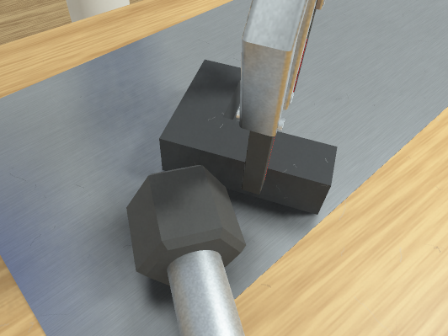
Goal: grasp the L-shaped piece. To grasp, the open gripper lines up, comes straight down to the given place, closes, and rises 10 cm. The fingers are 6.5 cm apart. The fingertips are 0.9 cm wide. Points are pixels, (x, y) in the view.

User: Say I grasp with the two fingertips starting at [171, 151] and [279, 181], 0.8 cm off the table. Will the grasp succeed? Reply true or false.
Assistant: false
